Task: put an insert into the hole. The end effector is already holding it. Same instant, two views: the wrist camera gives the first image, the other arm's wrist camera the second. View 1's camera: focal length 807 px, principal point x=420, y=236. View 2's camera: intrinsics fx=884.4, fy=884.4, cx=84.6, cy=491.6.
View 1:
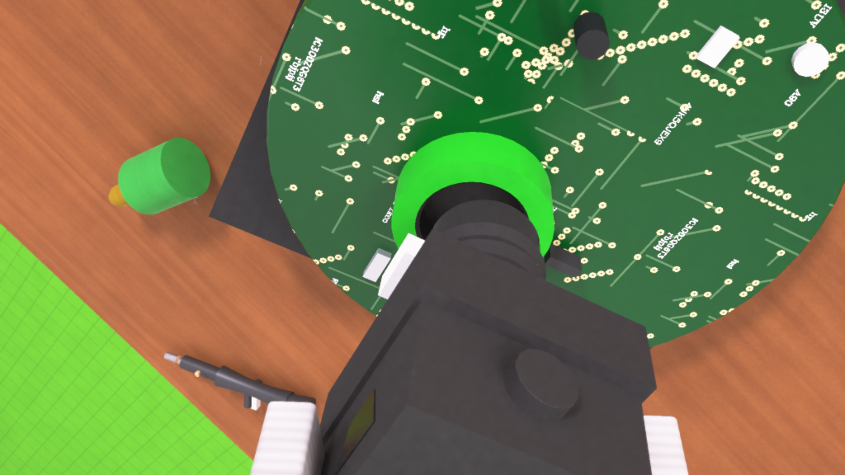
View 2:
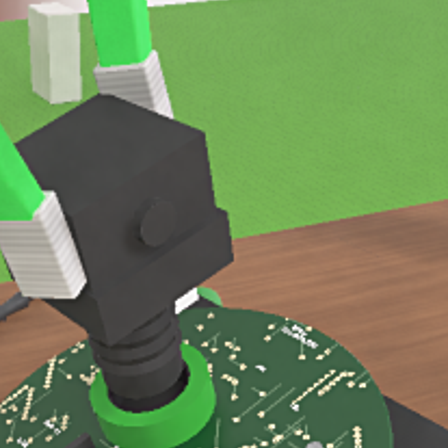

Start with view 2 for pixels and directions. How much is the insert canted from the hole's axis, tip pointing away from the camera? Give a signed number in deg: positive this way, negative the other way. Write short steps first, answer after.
If it were straight, the insert would be seen about 49° from end-on
It's seen about 49° from end-on
Its back end leans 49 - 49 = 0°
Answer: 0
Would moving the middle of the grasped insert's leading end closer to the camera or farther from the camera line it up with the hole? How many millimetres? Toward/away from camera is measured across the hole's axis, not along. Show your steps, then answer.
View 2: tip at x=143, y=371, hole at x=147, y=381
View 1: tip at x=484, y=243, hole at x=472, y=228
Let g be the gap along the axis, d the offset away from view 2's camera, and s the offset to the right in view 2
s ≈ -0.2 mm
In view 2 it looks 3.6 mm out along the axis: 0.75 g + 0.66 d = 3.6
In view 1 it looks 3.1 mm across the axis (right is positive): -0.8 d - 0.6 s = 3.1
Solving: g = 8.1 mm, d = -3.7 mm
Answer: farther, 3.7 mm
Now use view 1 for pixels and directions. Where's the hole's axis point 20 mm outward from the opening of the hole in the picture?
x=470, y=283
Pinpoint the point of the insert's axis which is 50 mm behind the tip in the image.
x=475, y=398
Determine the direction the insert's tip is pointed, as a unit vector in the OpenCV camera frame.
[0.10, -0.58, 0.80]
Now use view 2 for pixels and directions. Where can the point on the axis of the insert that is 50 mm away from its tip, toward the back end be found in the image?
x=111, y=241
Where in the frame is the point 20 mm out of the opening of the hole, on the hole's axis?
x=132, y=336
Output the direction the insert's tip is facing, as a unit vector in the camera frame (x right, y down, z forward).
[0.23, 0.63, 0.74]
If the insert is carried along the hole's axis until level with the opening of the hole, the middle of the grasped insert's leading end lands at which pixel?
x=149, y=388
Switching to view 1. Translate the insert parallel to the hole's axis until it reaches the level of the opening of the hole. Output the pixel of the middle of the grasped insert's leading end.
x=484, y=222
